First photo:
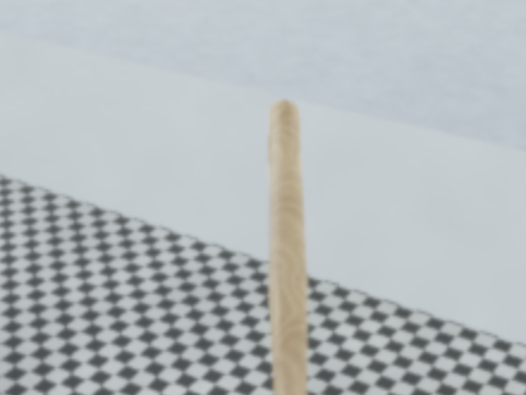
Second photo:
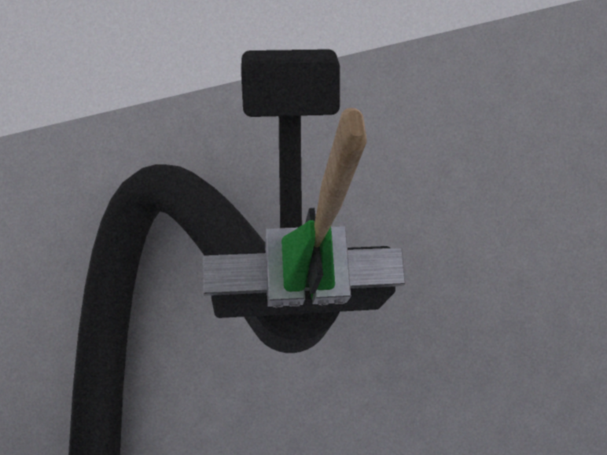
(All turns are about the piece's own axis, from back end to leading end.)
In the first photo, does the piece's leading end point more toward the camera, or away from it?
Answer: away
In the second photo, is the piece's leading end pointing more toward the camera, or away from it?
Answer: toward
